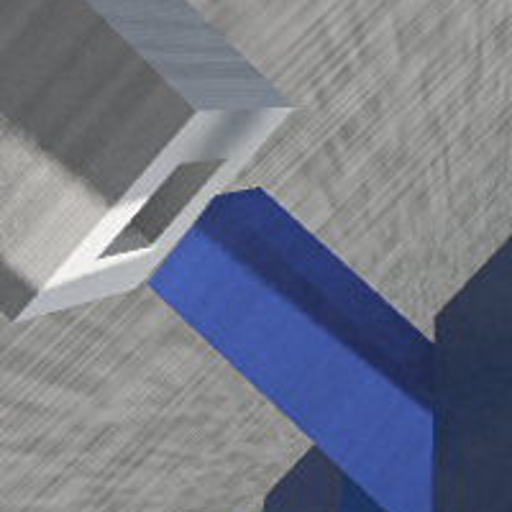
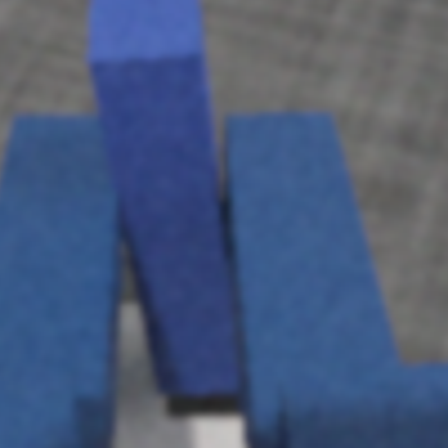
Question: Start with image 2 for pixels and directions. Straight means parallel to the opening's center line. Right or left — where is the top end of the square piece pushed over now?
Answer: It is pushed over to the left.
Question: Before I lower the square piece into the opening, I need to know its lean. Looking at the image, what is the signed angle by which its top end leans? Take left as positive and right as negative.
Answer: 3.4°
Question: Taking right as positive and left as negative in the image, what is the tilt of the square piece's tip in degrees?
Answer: 3.4°
